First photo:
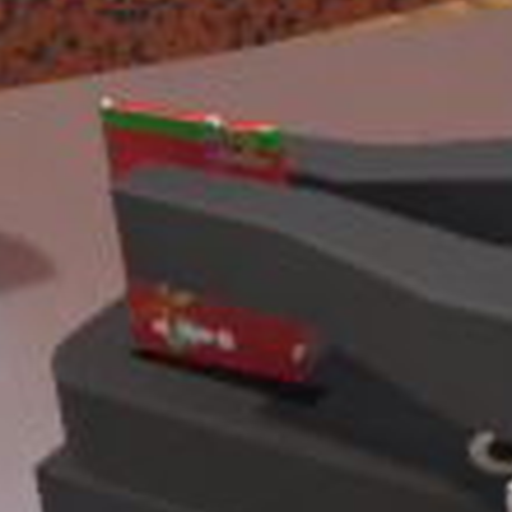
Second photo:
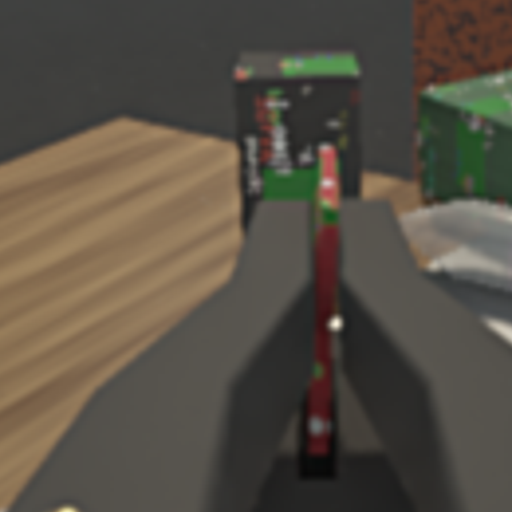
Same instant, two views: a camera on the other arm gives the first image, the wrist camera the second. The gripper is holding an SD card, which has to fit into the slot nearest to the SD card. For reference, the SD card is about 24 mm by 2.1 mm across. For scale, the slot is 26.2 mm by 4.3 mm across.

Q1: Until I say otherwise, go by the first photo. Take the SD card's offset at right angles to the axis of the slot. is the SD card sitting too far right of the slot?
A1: no
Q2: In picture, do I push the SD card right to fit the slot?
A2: Yes
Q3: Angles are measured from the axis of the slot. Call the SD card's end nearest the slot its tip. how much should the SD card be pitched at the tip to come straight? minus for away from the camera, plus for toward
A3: -5°
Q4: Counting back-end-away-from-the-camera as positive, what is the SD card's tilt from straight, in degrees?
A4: 5 degrees
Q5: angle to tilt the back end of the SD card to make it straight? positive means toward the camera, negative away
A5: +5°
